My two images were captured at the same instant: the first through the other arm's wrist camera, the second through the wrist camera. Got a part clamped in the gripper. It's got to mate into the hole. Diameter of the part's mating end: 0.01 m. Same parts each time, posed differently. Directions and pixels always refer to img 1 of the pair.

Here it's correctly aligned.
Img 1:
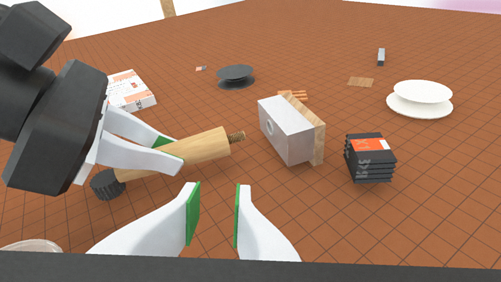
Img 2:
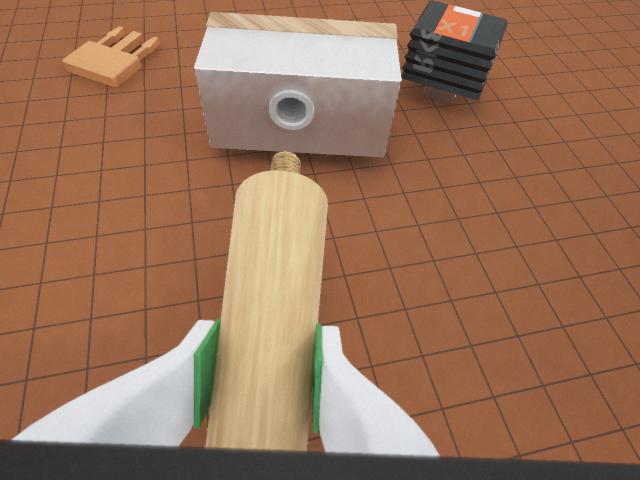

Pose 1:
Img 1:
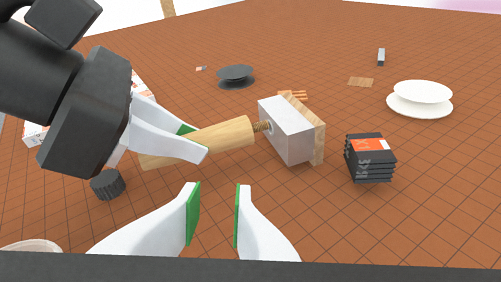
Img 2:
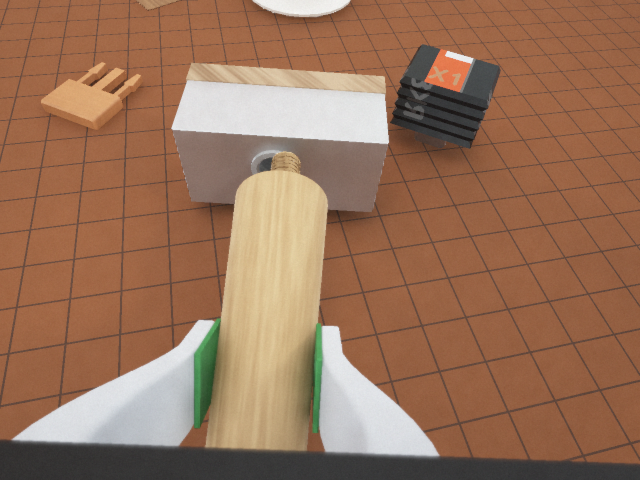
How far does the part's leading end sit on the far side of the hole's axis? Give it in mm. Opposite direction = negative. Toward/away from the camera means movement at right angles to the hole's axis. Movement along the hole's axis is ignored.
-8.3
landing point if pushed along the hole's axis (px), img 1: (270, 123)
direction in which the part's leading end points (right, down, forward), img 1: [0.94, -0.28, 0.21]

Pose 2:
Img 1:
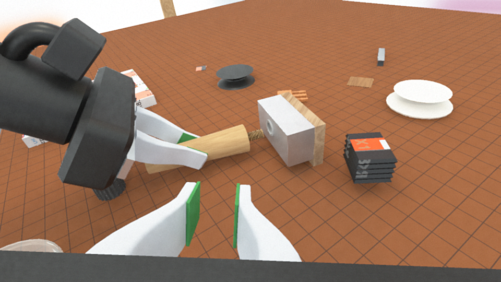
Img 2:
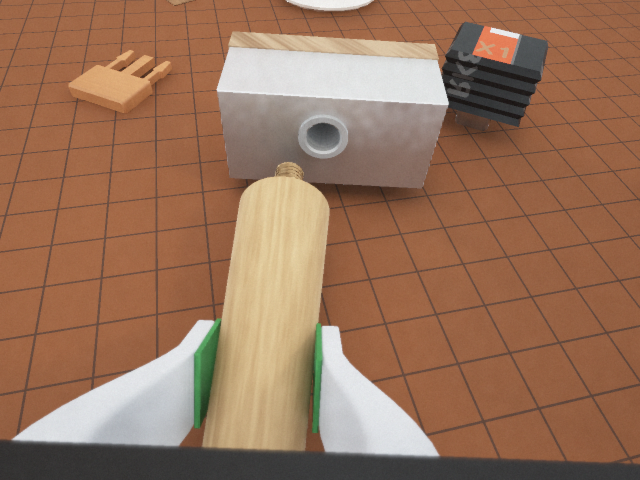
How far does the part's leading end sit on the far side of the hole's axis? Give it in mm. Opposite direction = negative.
15.9
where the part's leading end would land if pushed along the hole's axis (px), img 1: (265, 132)
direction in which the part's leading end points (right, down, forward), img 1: [0.94, -0.25, 0.21]

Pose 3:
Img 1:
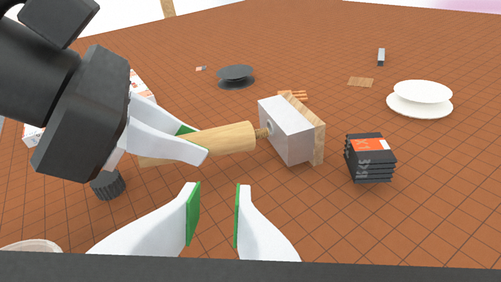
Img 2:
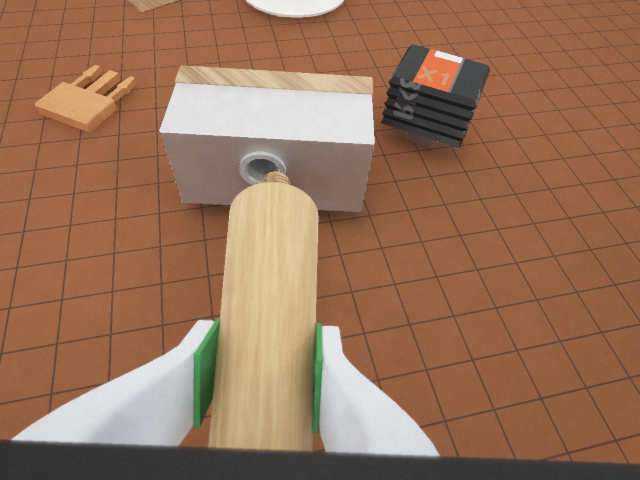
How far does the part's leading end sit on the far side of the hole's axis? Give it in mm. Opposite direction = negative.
-4.1
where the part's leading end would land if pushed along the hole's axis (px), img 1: (271, 131)
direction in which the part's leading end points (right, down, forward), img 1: [0.92, -0.18, 0.34]

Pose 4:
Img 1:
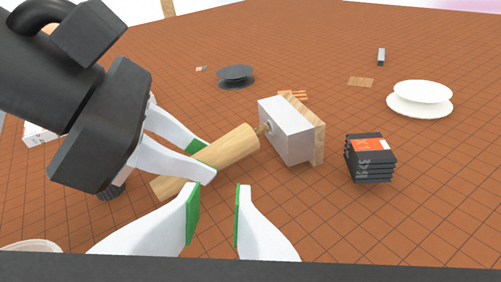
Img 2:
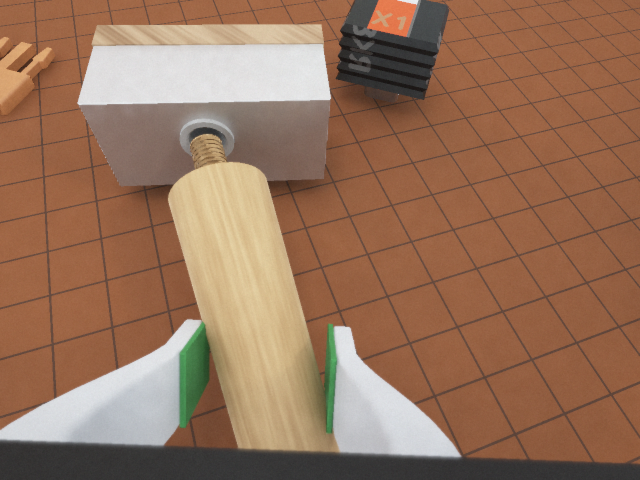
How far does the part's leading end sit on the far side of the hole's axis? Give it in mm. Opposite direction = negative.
-1.1
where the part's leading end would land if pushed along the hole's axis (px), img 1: (269, 126)
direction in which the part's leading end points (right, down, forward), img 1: [0.82, -0.48, 0.32]
